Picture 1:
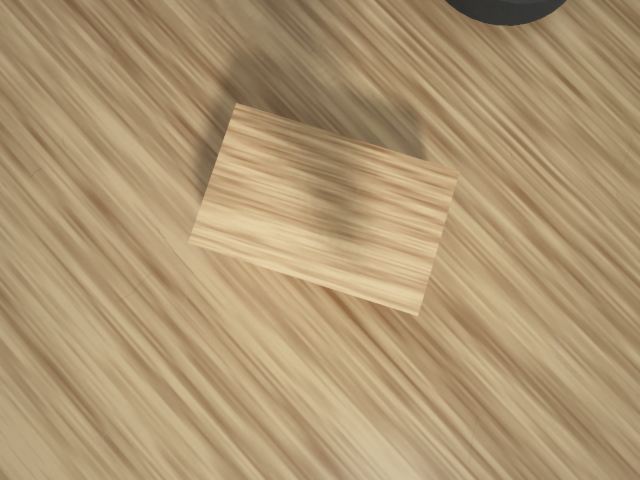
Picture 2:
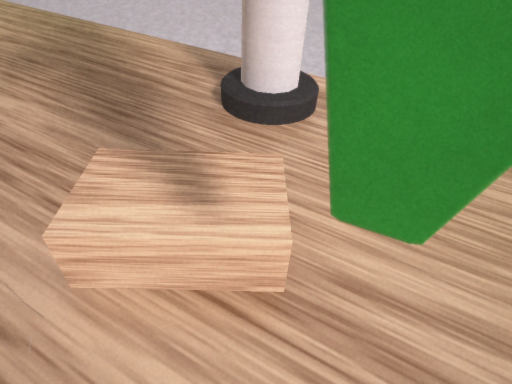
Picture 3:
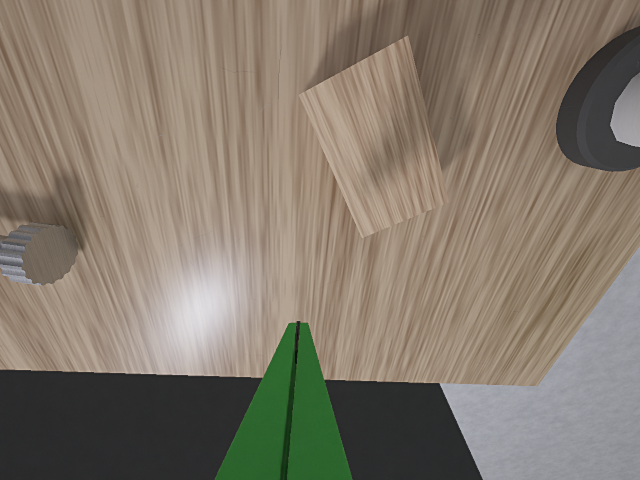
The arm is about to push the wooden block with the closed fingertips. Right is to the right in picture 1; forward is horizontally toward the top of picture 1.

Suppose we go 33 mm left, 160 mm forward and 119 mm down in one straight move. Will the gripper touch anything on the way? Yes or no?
Yes
